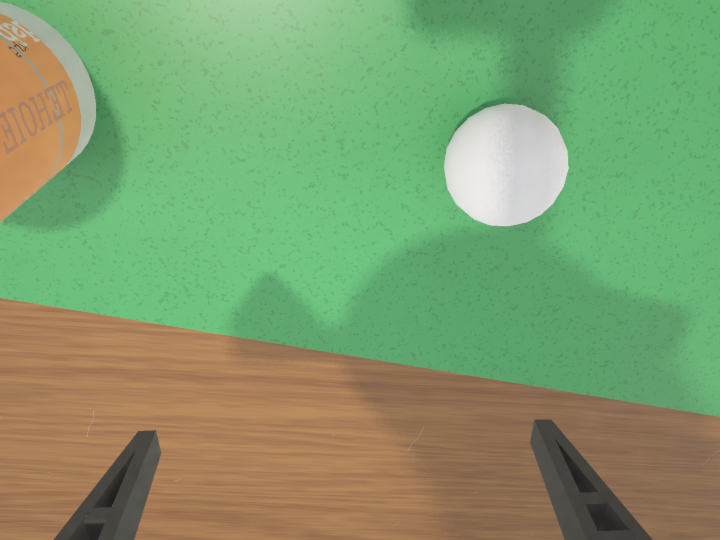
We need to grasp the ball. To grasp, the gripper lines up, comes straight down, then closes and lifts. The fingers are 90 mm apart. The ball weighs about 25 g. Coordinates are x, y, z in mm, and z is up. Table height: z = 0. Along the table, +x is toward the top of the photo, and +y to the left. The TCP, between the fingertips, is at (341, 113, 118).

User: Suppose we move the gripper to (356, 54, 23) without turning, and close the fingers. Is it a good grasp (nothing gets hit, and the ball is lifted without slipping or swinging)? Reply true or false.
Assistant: false

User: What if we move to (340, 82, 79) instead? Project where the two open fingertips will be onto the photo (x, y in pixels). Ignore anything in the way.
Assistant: (298, 343) and (596, 336)

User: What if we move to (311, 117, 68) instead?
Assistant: (198, 394) and (464, 387)

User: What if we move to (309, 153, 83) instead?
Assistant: (75, 435) and (360, 427)
